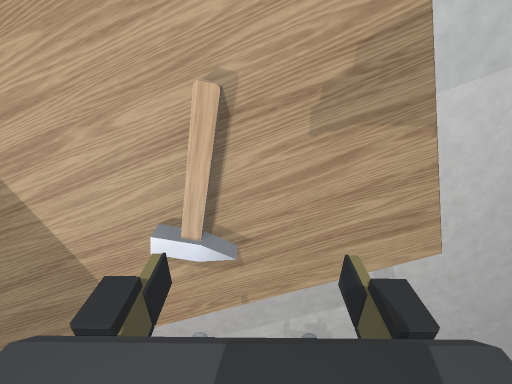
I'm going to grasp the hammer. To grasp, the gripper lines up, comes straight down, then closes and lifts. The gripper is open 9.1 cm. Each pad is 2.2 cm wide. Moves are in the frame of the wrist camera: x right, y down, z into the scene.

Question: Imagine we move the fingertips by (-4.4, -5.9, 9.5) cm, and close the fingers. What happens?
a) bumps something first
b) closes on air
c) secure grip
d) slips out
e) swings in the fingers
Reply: c

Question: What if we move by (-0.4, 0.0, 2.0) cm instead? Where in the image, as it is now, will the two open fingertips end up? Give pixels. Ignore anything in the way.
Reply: (175, 258) and (323, 259)

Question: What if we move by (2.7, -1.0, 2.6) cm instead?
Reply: (226, 239) and (369, 240)

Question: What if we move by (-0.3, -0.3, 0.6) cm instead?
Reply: (166, 259) and (331, 261)

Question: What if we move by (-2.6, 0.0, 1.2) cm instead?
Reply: (132, 261) and (289, 263)

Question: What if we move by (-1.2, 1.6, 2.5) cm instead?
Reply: (164, 280) and (307, 282)

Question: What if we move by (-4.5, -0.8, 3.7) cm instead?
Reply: (123, 239) and (256, 240)

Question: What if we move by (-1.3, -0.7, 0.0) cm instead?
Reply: (144, 254) and (315, 256)

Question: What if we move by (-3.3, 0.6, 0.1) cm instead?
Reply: (108, 279) and (278, 281)
